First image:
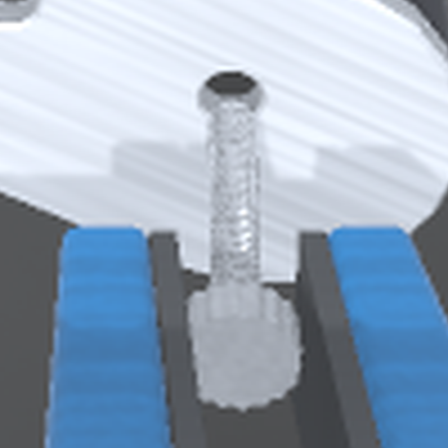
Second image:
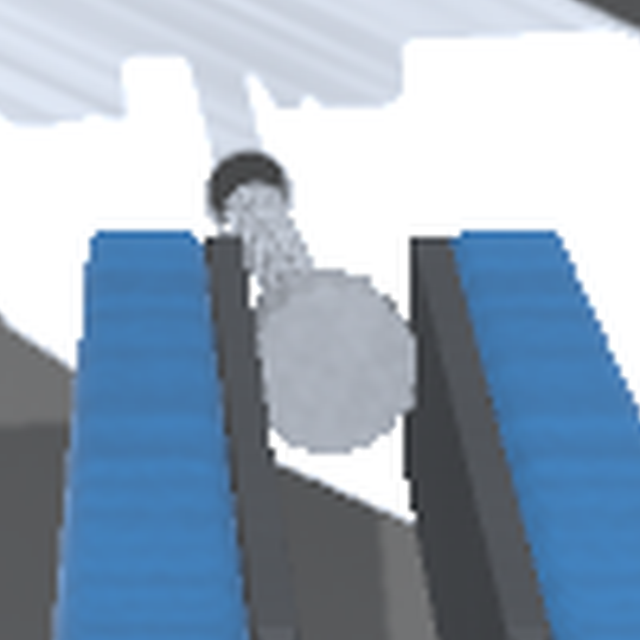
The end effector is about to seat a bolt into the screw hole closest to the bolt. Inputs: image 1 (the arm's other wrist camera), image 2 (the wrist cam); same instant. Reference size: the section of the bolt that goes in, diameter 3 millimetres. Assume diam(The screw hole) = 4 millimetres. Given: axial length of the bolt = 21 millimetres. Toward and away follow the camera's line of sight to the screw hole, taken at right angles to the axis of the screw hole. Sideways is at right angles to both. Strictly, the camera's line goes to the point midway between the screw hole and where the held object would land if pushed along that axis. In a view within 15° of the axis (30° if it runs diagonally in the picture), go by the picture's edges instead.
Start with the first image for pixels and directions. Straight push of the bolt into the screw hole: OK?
Yes. It's lined up and straight, so guide it straight in.
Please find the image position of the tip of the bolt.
(231, 117)
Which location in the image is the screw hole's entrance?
(231, 98)
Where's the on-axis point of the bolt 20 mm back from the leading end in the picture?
(238, 351)
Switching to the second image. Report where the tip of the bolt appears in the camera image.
(255, 211)
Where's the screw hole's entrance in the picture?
(248, 195)
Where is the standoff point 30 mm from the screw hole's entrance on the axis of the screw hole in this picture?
(366, 429)
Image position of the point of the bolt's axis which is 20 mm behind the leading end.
(329, 364)
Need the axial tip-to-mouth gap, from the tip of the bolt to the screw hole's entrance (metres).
0.0021 m
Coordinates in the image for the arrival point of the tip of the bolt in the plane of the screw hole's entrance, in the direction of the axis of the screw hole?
(248, 198)
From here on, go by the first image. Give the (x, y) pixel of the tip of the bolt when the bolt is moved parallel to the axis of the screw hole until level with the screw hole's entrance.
(231, 96)
